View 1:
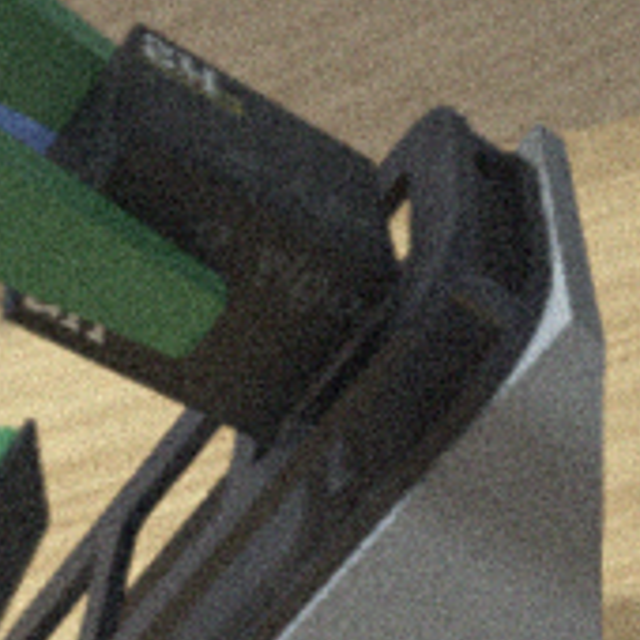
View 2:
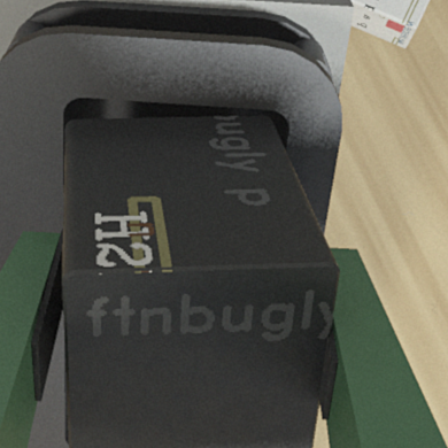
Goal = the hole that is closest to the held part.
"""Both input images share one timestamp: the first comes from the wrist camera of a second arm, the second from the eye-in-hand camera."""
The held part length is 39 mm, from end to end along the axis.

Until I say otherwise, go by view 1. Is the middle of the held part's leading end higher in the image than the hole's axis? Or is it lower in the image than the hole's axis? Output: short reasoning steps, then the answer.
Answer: Leading end at (320, 298), hole at (332, 312)
Gap along the axis ≈ 2.4 mm
Pushed straight in, it lands at (335, 307)
Its miss has a component of 5.7 px toward the top of the picture
Scale that way ≈ 7.19 px/mm
Offset = 5.7 / 7.19 = 0.8 mm
Answer: higher

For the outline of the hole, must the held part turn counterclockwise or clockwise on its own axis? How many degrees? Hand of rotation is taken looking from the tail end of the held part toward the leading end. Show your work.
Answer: Across its leading end, its midline runs from (255, 379) to (389, 213)
Matched to the hole, that would run from (255, 377) to (389, 215)
So it's rolled about 2° counterclockwise
Answer: clockwise, 2°

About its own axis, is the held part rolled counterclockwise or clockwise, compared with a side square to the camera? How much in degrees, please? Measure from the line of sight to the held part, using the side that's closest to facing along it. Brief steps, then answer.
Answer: Across its leading end, its midline runs from (255, 379) to (389, 213)
Square to the camera, that would run from (265, 401) to (376, 196)
So it's rolled about 26° clockwise
Answer: clockwise, 26°

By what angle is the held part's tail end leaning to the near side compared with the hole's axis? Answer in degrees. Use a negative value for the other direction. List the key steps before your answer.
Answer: If it were straight, the held part would be seen about 75° from end-on
It's seen about 68° from end-on
Its tail end leans 75 - 68 = 7° to the near side, so its leading end points to the far side
Answer: +7

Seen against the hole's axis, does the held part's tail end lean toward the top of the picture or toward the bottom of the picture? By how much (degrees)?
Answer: down, 3°
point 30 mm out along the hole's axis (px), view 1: (147, 198)
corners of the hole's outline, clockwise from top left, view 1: (408, 164), (408, 284), (251, 472), (269, 335)
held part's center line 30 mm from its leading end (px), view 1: (132, 197)
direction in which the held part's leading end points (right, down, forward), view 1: [0.77, 0.44, 0.46]
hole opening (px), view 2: (170, 200)
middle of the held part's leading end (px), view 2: (167, 205)
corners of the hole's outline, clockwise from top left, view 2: (62, 96), (291, 111), (266, 294), (63, 279)
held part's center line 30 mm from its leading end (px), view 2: (188, 325)
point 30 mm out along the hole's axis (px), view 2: (160, 318)
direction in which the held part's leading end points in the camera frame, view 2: [-0.07, -0.48, 0.87]
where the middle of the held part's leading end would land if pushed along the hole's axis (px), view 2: (167, 197)

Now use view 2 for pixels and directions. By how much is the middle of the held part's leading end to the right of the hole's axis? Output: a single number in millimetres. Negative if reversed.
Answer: -0.5
